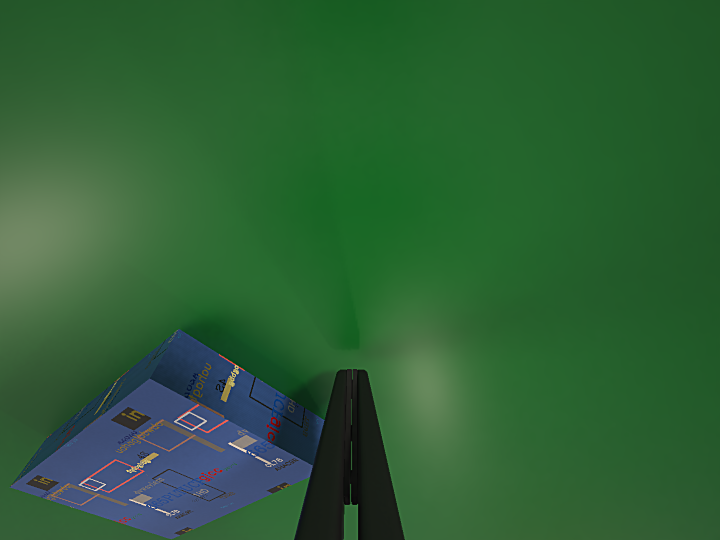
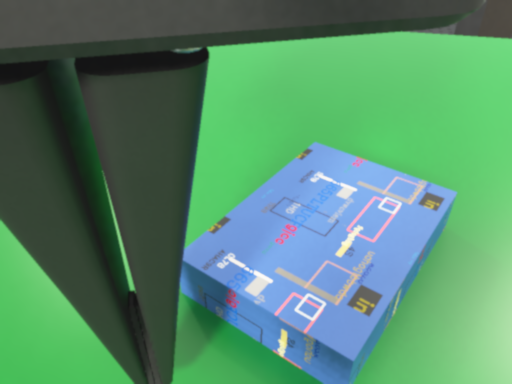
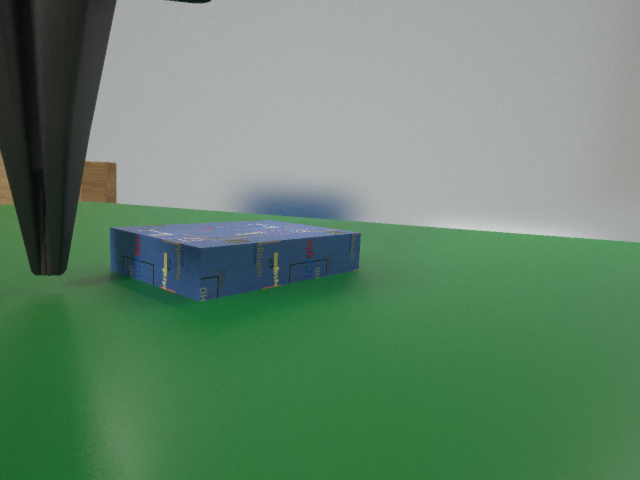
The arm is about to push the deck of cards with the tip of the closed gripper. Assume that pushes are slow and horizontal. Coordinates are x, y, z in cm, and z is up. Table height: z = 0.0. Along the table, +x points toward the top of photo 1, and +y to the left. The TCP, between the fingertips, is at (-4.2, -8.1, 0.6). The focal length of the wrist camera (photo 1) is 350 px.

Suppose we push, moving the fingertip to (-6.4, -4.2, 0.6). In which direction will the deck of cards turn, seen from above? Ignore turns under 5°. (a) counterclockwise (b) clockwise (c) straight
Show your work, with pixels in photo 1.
The push goes from (352, 373) to (248, 413).
In photo 1, it goes mostly left.
The center of mass is at (174, 453). Projected to the push's height, it's at (178, 443).
The push's line passes through the center of mass.
Pushing left, through the center of mass, slides it with almost no turn.
Answer: c

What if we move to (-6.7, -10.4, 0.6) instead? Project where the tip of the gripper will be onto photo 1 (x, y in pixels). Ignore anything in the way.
(414, 416)

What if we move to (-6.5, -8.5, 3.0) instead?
(365, 482)

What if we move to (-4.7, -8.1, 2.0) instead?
(351, 421)

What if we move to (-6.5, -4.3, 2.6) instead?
(238, 472)
